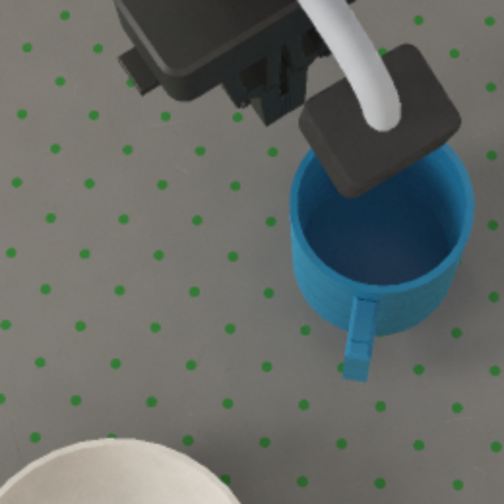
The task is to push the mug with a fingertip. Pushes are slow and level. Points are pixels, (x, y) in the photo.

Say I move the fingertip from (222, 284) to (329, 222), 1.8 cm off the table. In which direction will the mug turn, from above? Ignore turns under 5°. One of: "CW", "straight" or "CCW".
CW
